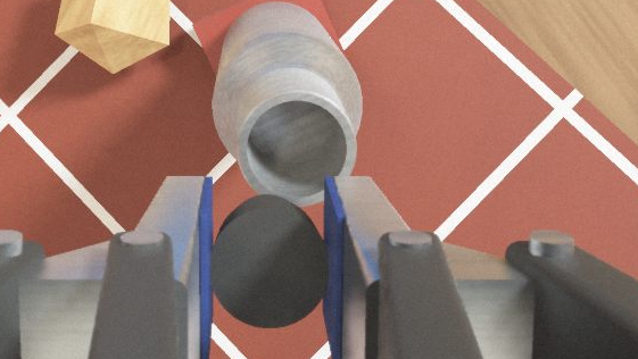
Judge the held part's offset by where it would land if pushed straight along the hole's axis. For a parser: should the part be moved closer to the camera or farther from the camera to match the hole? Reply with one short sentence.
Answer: It should be moved closer to the camera.

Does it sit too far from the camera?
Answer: Yes.

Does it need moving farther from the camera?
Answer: No.

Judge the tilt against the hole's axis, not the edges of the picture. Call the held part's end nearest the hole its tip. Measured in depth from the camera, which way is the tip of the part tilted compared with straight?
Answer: Away from the camera

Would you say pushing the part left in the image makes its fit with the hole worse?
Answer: Yes
